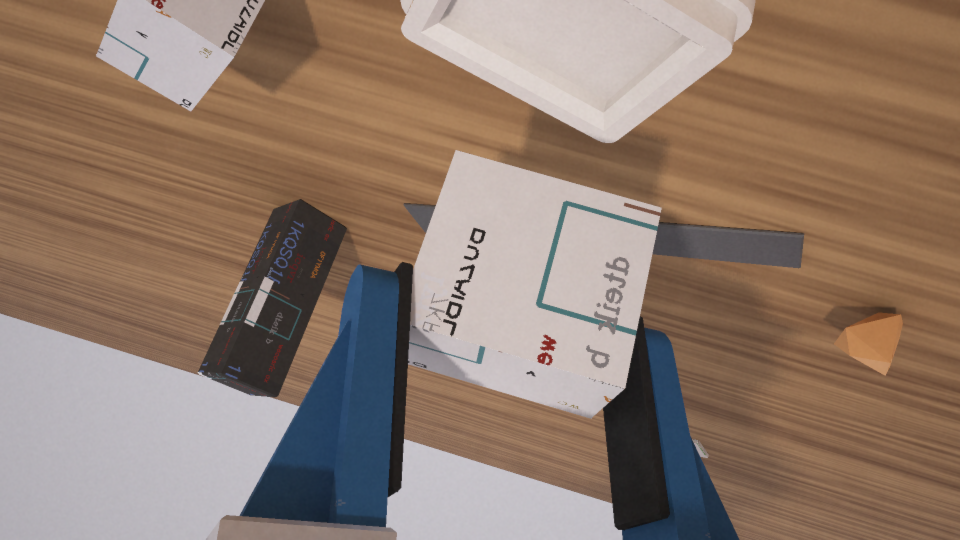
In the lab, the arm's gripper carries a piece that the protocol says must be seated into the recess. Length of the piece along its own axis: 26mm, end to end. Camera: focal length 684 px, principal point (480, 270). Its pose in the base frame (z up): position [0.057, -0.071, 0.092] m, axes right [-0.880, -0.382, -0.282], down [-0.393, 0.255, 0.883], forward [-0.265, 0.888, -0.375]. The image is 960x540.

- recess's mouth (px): (553, 40)
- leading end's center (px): (546, 211)
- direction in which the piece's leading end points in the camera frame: [0.27, -0.88, 0.39]
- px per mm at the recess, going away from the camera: 4.4
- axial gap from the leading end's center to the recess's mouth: 28.3 mm
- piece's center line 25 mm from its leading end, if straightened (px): (502, 367)
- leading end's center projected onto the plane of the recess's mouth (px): (588, 66)
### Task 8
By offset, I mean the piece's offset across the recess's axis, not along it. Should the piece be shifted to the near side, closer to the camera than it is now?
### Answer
Yes
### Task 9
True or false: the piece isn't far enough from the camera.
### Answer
False
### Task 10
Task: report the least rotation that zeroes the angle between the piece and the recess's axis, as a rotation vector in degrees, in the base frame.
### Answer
[-1, 0, 0]
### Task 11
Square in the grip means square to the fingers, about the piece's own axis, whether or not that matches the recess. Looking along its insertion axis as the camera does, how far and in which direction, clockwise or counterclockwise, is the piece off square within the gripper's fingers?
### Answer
It's 22° counterclockwise off square in the fingers.
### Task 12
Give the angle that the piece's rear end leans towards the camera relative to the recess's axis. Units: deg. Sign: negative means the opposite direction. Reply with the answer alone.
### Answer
1
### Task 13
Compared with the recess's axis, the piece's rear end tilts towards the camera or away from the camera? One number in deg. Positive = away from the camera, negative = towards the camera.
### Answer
-1
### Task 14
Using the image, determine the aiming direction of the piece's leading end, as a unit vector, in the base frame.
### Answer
[0.00, 0.02, -1.00]
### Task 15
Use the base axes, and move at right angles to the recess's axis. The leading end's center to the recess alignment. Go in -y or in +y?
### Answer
-y
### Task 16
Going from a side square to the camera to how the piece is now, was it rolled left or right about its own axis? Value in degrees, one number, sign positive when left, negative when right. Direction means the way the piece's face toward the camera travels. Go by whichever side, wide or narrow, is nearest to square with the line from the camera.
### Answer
-1
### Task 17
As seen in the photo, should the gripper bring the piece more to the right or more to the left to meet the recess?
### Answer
It should bring it more to the left.
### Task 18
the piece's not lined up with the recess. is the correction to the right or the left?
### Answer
to the left
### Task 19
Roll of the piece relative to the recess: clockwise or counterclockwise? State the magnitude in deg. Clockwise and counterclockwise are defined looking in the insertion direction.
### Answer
counterclockwise, 20 degrees
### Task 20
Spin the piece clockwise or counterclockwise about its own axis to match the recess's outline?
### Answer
clockwise
